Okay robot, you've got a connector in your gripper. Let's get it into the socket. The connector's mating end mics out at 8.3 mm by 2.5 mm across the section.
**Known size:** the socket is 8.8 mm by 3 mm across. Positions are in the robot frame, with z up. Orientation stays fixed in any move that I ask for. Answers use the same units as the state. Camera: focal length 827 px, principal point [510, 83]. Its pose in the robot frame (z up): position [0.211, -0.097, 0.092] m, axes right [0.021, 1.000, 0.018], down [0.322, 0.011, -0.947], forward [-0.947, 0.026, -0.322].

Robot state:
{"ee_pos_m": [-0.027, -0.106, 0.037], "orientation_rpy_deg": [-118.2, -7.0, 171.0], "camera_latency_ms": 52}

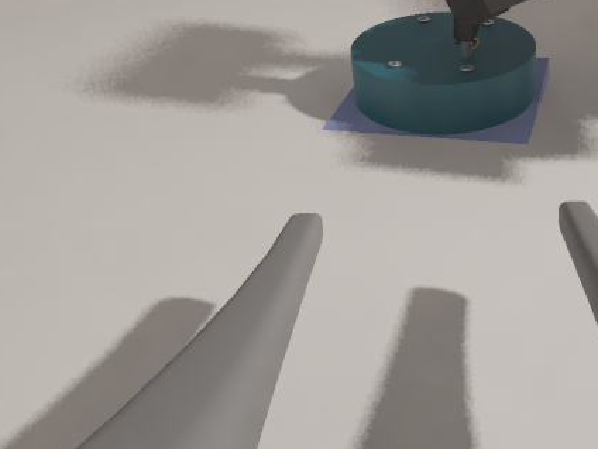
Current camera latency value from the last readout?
52 ms
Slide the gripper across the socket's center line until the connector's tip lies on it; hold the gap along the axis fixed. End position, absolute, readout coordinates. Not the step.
[-0.035, -0.105, 0.038]
